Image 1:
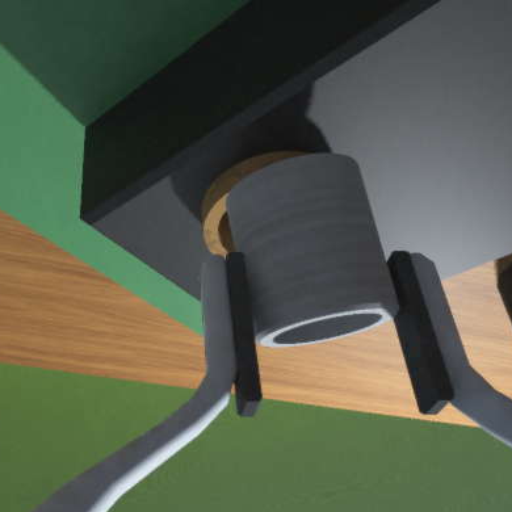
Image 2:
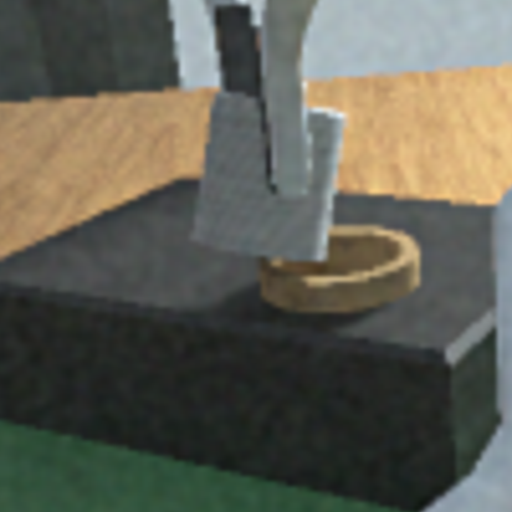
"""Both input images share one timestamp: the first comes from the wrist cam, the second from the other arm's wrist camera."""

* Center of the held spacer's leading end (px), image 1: (290, 188)
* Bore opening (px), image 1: (277, 227)
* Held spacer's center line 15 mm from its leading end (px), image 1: (314, 282)
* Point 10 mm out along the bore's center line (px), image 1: (285, 274)
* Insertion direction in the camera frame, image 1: [-0.01, -0.84, 0.54]
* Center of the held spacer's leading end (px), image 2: (258, 248)
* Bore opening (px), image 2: (338, 253)
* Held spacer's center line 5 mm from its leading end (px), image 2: (263, 215)
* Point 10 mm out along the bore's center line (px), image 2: (332, 191)
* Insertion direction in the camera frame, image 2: [0.07, 0.92, 0.38]
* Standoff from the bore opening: 3 mm
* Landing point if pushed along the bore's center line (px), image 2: (261, 269)
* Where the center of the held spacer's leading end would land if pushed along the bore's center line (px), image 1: (287, 172)

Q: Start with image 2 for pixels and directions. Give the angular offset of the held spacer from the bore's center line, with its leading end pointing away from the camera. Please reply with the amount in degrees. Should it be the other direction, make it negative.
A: -13

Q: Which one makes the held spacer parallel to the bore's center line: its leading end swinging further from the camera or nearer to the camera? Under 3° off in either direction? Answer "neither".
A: Further

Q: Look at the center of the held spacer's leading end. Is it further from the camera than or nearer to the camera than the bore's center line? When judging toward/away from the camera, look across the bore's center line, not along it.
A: Nearer

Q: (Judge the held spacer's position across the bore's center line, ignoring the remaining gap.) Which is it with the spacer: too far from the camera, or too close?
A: Too close to the camera, 4 mm.

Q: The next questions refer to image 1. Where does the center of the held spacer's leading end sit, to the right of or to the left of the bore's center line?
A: Right

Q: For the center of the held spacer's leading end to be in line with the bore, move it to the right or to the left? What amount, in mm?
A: 3 mm left
